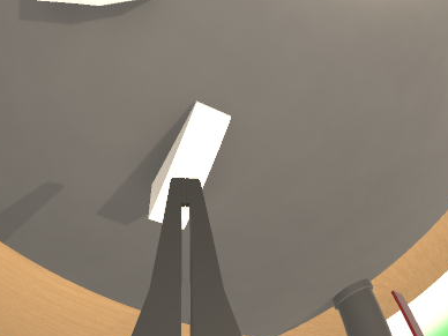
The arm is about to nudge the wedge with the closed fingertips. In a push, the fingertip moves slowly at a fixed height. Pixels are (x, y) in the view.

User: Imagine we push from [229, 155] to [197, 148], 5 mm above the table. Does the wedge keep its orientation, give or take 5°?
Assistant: No.
